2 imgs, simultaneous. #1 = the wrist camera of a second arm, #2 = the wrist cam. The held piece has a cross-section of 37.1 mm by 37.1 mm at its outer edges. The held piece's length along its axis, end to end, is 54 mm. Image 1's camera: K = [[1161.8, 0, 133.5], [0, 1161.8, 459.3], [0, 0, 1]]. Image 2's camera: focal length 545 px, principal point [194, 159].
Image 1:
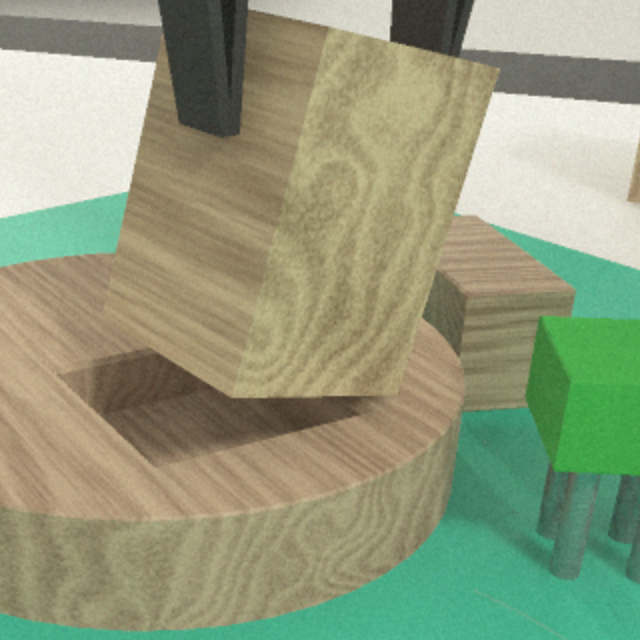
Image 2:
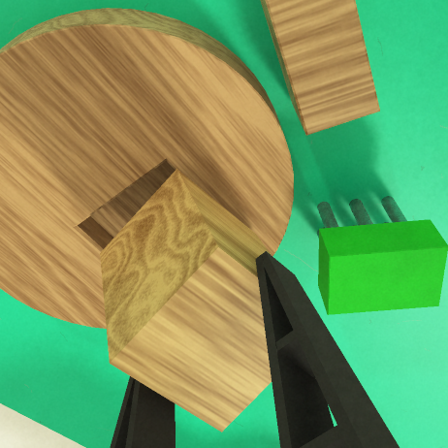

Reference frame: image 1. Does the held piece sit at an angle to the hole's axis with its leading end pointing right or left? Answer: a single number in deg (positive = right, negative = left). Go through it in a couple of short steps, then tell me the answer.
Leading end at [247, 355]
50 mm back along its center line: [326, 55]
If it were straight, that would be at [260, 52]
The difference has a component of 68.4 px right
At about 6.54 px/mm, that's 68.4 / 6.54 = 10.5 mm
Its rear end leans asin(10.5 / 50) = 12° that way, so its leading end points left
Final answer: -12
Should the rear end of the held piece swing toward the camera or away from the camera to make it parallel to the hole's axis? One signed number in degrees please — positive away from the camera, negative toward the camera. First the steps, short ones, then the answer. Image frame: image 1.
If it were straight, the held piece would be seen about 66° from end-on
It's seen about 75° from end-on
Its rear end leans 75 - 66 = 9° away from the camera, so its leading end points toward the camera
Final answer: -9
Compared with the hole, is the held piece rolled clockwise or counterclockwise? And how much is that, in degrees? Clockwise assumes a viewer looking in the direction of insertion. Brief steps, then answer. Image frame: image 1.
Across its leading end, its midline runs from [162, 355] to [324, 356]
Matched to the hole, that would run from [155, 350] to [331, 361]
So it's rolled about 7° counterclockwise
Final answer: 7° counterclockwise
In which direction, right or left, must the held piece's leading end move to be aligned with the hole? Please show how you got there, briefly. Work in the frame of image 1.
Leading end at [247, 355], hole at [204, 389]
Gap along the axis ≈ 6.7 mm
Pushed straight in, it lands at [246, 390]
Its miss has a component of 41.5 px right
Scale that way ≈ 5.72 px/mm
Offset = 41.5 / 5.72 = 7.3 mm
Final answer: Left
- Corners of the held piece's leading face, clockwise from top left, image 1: [101, 317], [259, 322], [396, 395], [231, 398]
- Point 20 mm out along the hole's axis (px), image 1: [207, 281]
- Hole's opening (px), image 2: [159, 233]
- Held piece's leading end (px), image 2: [180, 243]
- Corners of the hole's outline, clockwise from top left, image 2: [76, 227], [166, 162], [240, 240], [153, 295]
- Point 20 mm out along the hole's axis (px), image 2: [156, 272]
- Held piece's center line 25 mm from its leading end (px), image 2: [195, 282]
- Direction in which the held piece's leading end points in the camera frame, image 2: [-0.20, -0.31, 0.93]
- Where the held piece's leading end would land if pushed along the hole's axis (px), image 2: [180, 231]
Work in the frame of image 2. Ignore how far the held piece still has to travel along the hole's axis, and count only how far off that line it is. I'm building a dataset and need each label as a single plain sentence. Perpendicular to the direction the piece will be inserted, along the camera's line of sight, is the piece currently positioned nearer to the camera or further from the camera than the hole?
It is positioned nearer to the camera.
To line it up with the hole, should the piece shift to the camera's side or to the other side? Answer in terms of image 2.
the other side
